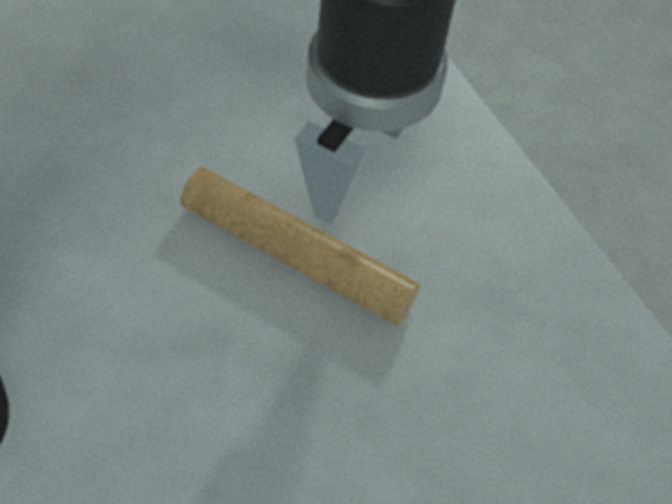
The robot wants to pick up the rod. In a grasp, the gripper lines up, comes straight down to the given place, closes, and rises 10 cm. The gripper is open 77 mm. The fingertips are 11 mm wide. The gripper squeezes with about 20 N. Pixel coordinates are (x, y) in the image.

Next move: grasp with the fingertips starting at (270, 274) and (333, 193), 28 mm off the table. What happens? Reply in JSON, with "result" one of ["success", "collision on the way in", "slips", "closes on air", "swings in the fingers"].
{"result": "slips"}
